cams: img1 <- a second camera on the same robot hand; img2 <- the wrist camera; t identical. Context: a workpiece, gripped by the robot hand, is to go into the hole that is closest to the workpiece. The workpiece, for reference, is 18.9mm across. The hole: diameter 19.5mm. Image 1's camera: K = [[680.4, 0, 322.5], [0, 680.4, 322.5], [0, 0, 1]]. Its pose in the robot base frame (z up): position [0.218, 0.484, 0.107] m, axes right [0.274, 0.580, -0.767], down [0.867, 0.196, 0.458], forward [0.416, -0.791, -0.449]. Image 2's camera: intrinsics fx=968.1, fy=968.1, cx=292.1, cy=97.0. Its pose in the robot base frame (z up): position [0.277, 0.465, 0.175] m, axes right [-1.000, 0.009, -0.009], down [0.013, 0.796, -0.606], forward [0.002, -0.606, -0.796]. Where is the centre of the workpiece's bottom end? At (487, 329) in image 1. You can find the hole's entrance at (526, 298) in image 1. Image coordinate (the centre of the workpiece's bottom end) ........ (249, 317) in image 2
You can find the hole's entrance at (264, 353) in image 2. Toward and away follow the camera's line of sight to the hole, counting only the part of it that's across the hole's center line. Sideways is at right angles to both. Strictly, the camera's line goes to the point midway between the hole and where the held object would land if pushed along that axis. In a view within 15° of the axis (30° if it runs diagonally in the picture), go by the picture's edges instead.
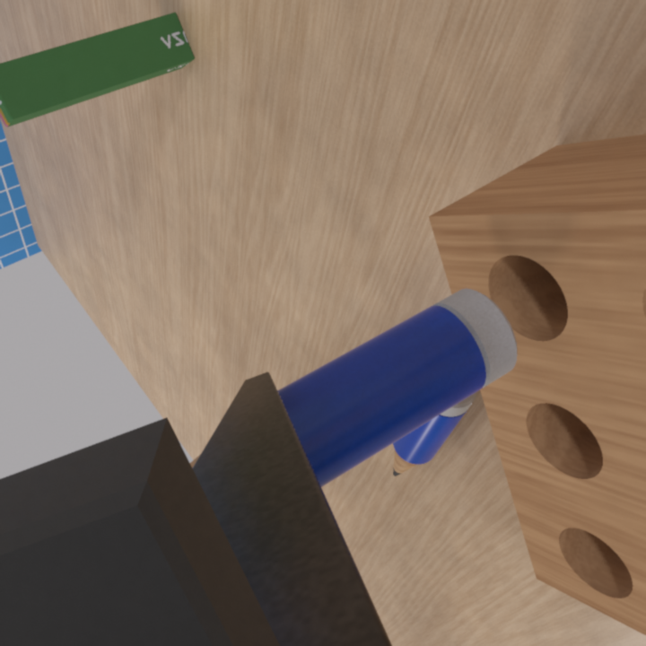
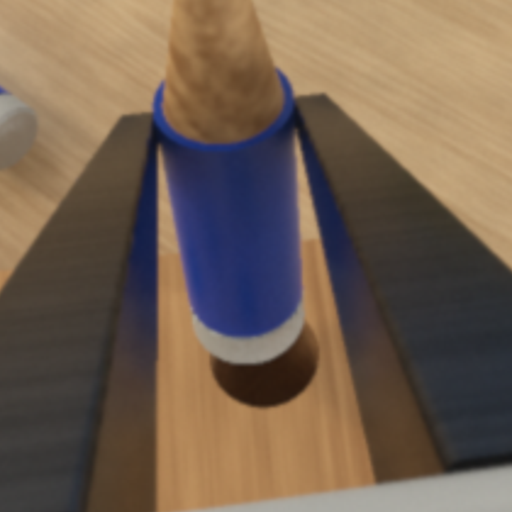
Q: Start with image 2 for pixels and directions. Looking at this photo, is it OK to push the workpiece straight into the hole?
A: Not yet. Swing the workpiece's tail end 9 degrees nearer to the camera, pivoting on its leading end. Move the workpiece 2 mm to the right and 3 mm nearer to the camera. Then push it straight in.
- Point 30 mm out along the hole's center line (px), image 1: (422, 371)
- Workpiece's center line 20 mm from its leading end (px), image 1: (407, 375)
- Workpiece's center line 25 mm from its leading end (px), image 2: (238, 224)
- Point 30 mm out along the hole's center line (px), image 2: (258, 275)
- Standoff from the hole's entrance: 10 mm
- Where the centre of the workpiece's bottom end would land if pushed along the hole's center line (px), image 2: (251, 341)
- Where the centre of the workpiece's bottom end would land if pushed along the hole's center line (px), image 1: (518, 306)
